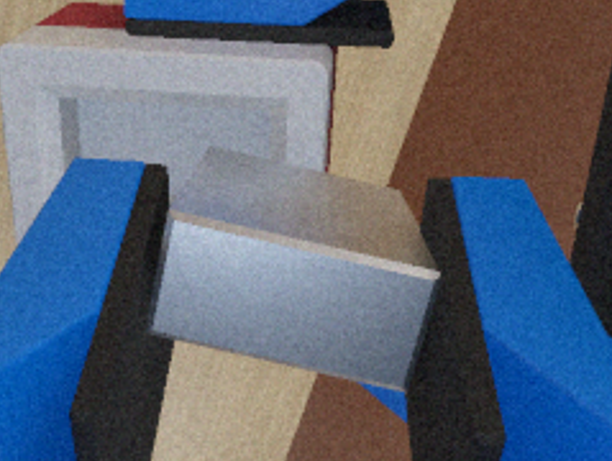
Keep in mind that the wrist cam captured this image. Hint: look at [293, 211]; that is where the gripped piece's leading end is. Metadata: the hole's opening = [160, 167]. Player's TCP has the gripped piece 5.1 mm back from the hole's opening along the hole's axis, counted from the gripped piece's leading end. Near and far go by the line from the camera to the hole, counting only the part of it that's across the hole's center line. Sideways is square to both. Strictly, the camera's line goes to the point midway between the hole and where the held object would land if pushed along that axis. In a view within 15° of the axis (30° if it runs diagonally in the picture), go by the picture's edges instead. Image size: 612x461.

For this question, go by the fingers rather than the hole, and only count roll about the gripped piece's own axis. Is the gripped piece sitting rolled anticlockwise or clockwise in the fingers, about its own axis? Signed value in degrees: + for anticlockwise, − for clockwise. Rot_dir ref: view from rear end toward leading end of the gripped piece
-10.4
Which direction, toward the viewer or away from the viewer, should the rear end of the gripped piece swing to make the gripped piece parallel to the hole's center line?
Away
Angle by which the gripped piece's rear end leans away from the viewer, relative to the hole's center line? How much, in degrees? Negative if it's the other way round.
-11.2
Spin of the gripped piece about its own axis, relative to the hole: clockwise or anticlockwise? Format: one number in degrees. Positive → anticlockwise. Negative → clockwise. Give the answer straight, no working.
-10.3
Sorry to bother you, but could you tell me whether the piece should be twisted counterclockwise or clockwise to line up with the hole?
Counterclockwise
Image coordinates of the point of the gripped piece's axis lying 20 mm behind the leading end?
[292, 264]
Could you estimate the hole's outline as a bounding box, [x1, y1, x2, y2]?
[52, 103, 268, 229]
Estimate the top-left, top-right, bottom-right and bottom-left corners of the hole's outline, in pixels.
[52, 103], [268, 116], [264, 229], [61, 214]
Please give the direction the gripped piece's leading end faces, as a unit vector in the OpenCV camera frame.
[0.05, -0.32, 0.95]
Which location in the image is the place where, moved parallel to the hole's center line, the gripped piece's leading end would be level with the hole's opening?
[298, 193]
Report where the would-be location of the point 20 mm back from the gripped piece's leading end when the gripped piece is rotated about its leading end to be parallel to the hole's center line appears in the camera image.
[272, 303]
